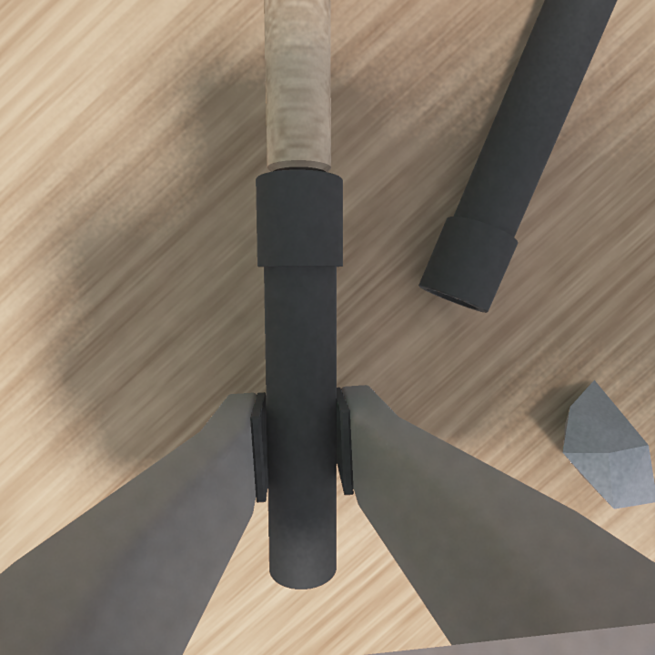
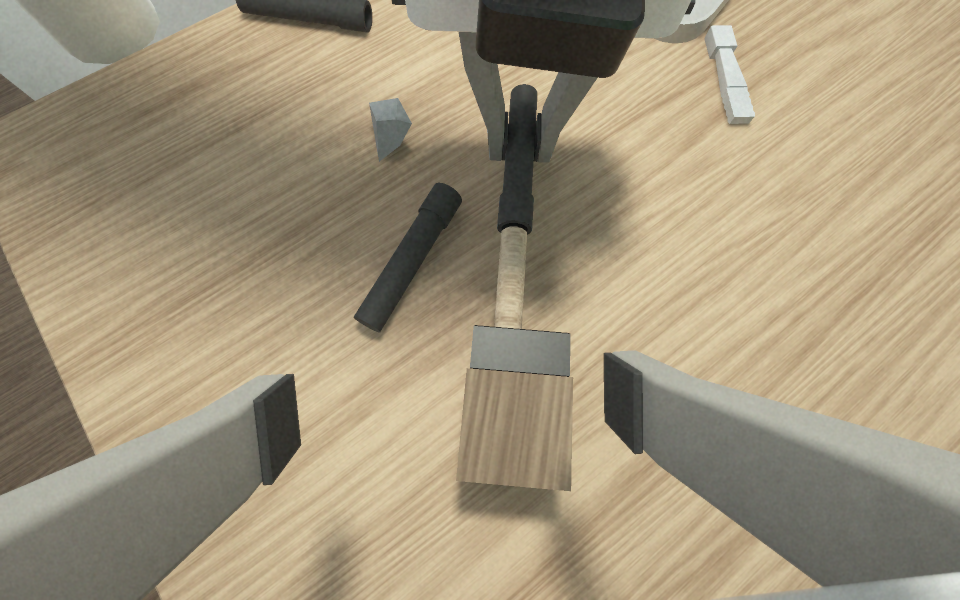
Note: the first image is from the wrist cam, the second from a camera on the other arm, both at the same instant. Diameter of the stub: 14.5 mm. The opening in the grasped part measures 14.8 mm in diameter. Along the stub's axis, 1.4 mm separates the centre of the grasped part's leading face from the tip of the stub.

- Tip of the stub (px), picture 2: (514, 231)
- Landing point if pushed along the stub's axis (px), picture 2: (514, 231)
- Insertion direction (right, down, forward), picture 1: [-0.01, -0.99, -0.12]
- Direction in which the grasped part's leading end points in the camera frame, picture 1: [0.00, -0.99, -0.11]
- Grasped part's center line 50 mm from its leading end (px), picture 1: (301, 394)
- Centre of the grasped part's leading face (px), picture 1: (299, 179)
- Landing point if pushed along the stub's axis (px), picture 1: (299, 172)
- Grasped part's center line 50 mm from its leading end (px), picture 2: (519, 153)

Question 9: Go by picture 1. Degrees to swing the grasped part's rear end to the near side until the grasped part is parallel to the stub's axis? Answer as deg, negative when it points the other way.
0
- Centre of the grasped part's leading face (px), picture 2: (514, 229)
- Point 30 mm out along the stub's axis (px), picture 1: (301, 304)
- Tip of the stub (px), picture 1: (299, 172)
